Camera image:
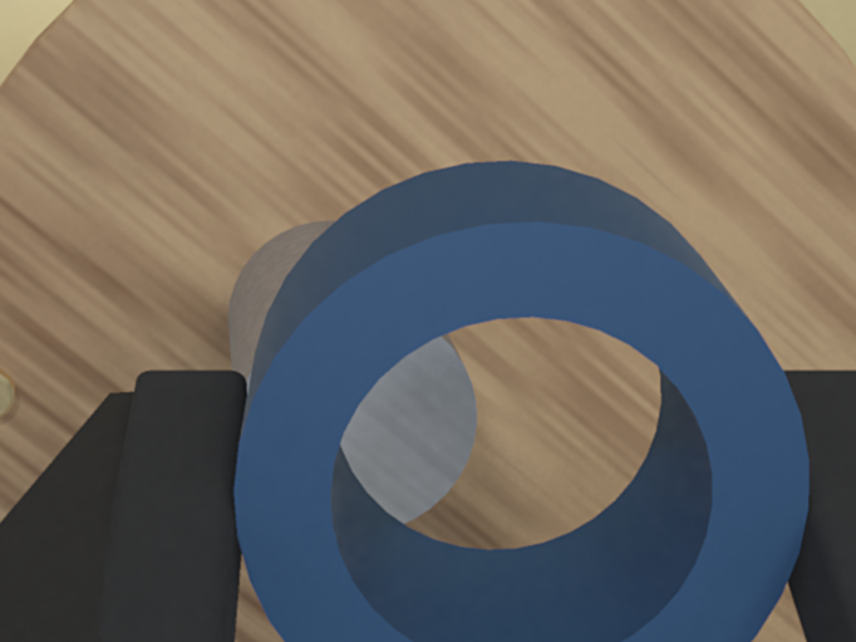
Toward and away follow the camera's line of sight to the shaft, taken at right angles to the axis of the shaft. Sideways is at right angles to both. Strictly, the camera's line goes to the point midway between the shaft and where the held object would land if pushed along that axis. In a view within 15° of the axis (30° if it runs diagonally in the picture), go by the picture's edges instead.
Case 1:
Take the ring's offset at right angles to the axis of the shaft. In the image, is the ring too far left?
No

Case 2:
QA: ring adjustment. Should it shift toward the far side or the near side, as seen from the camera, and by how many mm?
Far side, 7 mm

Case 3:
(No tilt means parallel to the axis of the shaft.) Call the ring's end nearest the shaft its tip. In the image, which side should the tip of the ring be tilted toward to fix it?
Left

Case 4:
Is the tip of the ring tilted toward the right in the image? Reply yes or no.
yes

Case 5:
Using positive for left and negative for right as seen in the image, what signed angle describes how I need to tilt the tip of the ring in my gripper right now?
6°
